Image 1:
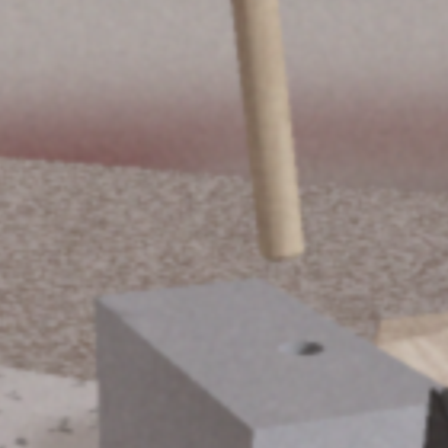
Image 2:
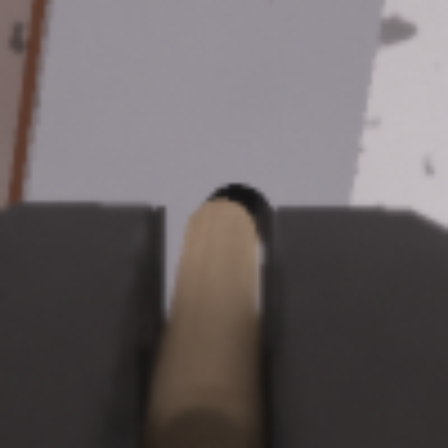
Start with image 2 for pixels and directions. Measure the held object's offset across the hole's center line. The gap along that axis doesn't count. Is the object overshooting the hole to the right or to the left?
left
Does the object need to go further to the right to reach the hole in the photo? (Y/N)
Y
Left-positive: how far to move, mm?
-1.9 mm
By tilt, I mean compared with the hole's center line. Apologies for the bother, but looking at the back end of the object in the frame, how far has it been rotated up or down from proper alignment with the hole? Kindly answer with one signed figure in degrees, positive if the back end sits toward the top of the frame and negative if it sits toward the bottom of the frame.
+6°
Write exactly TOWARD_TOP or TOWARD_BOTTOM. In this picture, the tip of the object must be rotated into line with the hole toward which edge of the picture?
TOWARD_TOP
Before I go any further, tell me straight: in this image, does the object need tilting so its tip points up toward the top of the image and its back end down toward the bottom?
Yes
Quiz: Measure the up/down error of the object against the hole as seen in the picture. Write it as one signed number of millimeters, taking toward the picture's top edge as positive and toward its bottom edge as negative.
+1.7 mm
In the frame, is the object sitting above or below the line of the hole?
Above
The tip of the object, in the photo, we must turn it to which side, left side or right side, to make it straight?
left
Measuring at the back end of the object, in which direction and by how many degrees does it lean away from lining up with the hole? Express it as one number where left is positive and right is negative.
+5°
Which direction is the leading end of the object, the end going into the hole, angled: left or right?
right
